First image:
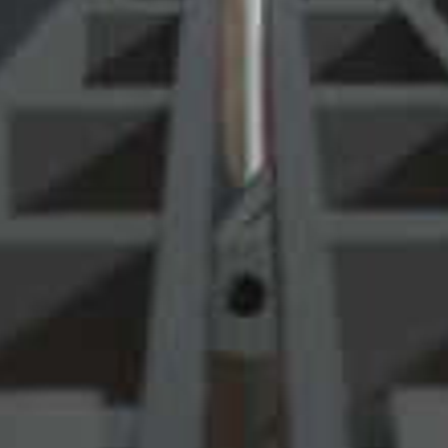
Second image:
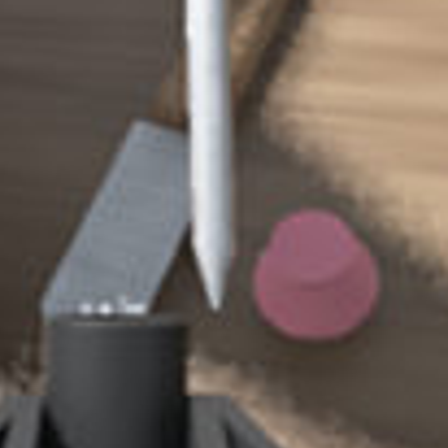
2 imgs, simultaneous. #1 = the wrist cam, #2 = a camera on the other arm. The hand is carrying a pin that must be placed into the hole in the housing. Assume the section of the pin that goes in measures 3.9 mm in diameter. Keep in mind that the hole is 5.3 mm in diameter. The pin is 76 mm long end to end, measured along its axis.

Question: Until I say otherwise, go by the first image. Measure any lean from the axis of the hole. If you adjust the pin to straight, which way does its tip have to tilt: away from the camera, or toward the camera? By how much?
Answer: Toward the camera, 2 degrees

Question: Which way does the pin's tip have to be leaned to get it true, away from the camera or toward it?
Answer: Toward

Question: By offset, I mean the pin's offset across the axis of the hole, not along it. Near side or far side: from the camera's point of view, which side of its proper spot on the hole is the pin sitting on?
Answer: Far side
